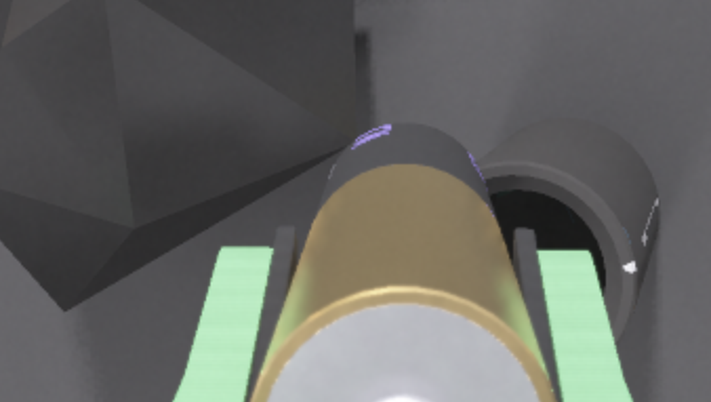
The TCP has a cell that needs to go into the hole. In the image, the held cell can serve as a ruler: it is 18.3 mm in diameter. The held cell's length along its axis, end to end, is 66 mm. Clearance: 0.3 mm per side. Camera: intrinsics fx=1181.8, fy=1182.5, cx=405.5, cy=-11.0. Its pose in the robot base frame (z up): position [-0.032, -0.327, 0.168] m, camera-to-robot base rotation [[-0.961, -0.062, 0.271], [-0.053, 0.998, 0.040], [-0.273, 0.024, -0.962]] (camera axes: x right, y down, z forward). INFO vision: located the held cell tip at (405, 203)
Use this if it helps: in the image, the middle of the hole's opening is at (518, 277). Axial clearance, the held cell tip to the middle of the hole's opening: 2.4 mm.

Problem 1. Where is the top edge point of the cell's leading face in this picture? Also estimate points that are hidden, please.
(405, 122)
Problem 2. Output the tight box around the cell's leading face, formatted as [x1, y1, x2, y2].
[324, 122, 487, 283]
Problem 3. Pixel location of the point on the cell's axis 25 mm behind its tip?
(405, 262)
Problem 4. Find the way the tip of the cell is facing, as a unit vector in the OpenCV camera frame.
[0.00, -0.03, 1.00]
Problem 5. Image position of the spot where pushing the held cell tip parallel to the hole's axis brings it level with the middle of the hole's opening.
(411, 199)
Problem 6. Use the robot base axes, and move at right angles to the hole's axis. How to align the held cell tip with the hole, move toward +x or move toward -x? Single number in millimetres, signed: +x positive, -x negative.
-12.9
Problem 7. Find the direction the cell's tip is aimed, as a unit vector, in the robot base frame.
[0.27, 0.01, -0.96]
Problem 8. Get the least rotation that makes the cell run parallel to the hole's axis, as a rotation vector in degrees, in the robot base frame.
[0, 16, 0]
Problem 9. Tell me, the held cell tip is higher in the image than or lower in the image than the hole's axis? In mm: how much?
8.0 mm higher
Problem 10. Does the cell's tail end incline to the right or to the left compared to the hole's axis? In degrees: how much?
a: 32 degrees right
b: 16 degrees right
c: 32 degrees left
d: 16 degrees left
b
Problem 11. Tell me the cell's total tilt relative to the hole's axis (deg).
16
